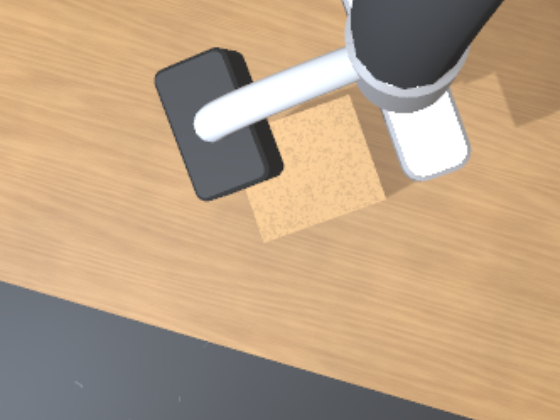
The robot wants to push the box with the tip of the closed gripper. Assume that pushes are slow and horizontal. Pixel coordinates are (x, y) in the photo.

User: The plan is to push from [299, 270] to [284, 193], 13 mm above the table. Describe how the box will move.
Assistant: It slides, and turns clockwise by about 30° (seen from above).
